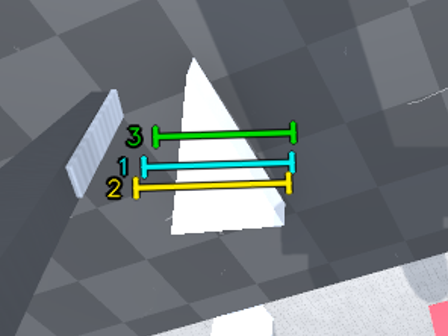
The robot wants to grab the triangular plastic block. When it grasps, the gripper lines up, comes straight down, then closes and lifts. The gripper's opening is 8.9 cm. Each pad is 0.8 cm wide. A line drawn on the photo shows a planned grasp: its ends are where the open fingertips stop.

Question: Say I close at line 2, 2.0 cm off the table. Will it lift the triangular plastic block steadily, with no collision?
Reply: No.
